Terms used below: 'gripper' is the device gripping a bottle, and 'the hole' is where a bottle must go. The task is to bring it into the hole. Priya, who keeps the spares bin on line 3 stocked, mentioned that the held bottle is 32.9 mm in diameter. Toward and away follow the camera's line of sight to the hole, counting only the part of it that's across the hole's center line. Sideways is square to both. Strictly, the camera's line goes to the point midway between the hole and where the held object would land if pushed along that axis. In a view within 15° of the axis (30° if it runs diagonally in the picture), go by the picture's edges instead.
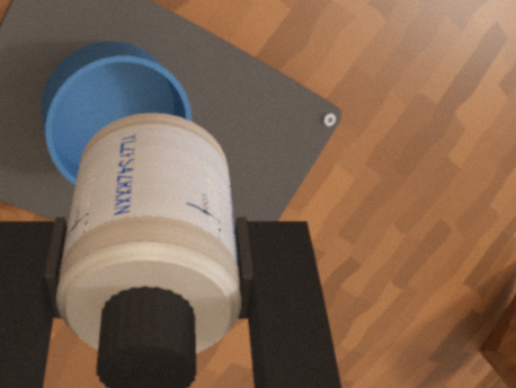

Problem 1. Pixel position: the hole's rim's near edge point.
(87, 71)

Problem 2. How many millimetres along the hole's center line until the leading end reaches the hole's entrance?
40.7 mm

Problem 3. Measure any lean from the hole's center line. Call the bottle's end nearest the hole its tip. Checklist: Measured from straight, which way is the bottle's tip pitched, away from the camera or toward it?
The tip is pitched 7° toward the camera.

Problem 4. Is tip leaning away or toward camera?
toward

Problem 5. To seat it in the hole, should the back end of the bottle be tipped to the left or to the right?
right

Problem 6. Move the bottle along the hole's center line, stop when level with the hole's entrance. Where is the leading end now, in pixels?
(119, 113)

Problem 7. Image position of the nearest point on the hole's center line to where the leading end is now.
(153, 188)

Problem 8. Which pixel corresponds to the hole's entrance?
(120, 128)

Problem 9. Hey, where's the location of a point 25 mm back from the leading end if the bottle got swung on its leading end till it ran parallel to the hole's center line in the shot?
(184, 222)

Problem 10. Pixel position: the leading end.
(153, 170)

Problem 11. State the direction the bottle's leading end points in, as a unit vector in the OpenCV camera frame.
[0.00, -0.70, 0.71]

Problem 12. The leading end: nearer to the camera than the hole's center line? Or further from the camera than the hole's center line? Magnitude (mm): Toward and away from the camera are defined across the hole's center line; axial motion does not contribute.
4.1 mm nearer

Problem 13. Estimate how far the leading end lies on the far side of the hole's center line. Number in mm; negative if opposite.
-4.1

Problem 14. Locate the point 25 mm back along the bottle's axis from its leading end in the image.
(150, 250)
